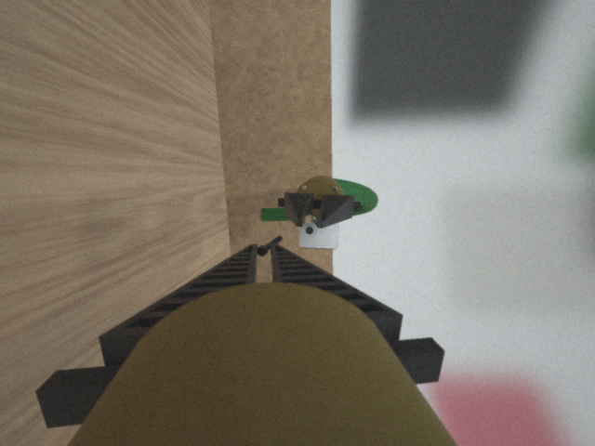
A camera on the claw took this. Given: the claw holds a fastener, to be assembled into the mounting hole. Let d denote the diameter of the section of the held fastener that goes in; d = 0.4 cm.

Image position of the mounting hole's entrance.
(309, 230)

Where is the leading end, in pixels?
(280, 238)

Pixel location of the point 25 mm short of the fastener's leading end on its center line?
(262, 250)

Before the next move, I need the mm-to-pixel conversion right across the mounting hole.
1.5

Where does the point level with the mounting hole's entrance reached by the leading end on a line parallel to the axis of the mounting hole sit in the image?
(280, 236)

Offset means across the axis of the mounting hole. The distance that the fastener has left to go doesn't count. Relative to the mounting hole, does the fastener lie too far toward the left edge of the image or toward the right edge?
It lies too far toward the left edge.

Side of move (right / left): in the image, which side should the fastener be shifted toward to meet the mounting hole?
Right

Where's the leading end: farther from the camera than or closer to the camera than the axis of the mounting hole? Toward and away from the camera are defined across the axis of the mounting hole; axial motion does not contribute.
farther

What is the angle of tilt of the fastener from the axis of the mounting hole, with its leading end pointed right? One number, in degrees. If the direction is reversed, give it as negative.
16.7

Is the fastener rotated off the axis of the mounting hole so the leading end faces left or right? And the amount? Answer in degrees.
right, 16.7°
